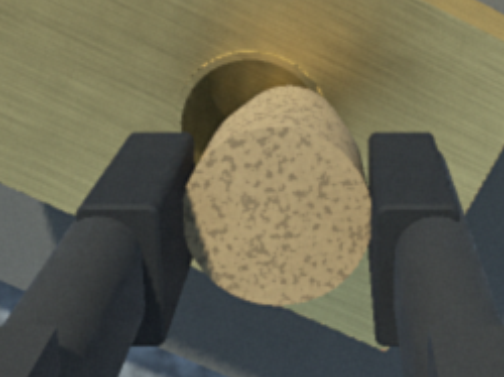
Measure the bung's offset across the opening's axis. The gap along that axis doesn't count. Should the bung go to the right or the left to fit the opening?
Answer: It should go to the left.
